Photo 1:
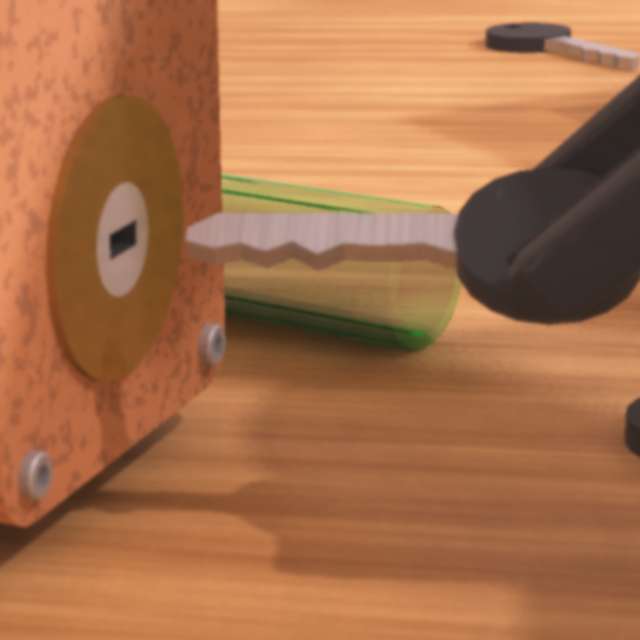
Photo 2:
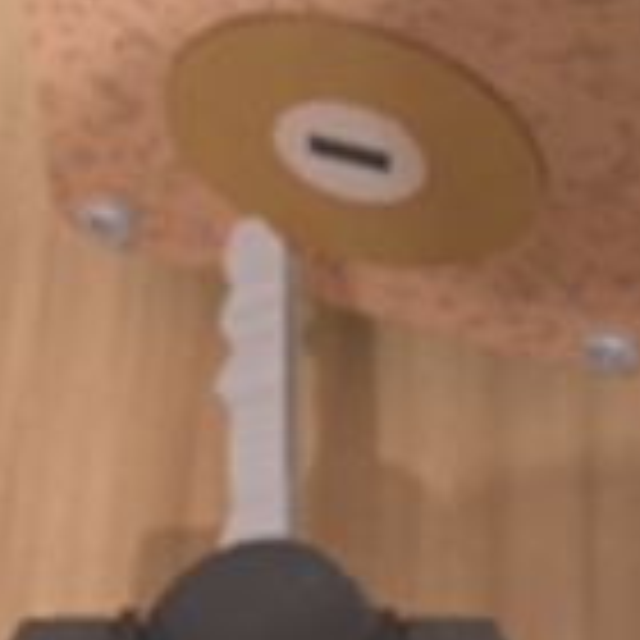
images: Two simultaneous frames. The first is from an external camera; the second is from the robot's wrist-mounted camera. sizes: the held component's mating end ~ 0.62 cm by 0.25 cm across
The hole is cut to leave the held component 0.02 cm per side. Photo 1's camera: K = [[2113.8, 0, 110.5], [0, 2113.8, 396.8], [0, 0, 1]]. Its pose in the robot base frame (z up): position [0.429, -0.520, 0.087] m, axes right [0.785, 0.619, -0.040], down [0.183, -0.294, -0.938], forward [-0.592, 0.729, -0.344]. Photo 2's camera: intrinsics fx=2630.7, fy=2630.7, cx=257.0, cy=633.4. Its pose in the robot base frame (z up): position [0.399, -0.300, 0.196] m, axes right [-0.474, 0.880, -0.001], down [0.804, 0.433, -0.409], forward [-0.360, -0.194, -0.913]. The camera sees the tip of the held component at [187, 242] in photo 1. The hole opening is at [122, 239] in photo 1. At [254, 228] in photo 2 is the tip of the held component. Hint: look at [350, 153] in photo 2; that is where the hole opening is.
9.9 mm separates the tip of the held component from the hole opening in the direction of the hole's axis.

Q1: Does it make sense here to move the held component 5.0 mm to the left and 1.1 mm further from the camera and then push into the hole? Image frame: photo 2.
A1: Not yet. That move goes the wrong way. Tilt the held component's rear end 16° to the left and 3° further from the camera, pivoting on its leading end. Roll it 29° clockwise, as seen from its rear end. Move the held component 5.0 mm to the right and 1.1 mm further from the camera. Then push it straight in.
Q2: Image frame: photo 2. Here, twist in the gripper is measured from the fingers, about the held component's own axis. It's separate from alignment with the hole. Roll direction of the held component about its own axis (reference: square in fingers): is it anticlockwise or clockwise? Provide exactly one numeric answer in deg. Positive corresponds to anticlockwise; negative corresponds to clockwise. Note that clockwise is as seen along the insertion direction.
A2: 29
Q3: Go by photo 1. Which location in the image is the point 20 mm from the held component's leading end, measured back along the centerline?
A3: [383, 243]
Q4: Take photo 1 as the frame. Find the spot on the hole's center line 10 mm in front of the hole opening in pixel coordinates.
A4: [207, 248]
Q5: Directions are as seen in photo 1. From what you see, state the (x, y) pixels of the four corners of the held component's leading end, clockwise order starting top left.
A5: [187, 227], [189, 244], [188, 257], [185, 240]
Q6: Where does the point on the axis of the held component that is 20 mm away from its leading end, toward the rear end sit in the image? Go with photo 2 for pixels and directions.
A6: [254, 461]
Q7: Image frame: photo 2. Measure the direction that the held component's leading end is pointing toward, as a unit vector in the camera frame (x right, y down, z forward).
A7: [0.00, -0.91, 0.41]
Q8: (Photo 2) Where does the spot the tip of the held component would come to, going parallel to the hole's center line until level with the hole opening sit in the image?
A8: [291, 124]
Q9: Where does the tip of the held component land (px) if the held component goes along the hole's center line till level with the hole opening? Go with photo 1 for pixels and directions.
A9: [102, 234]
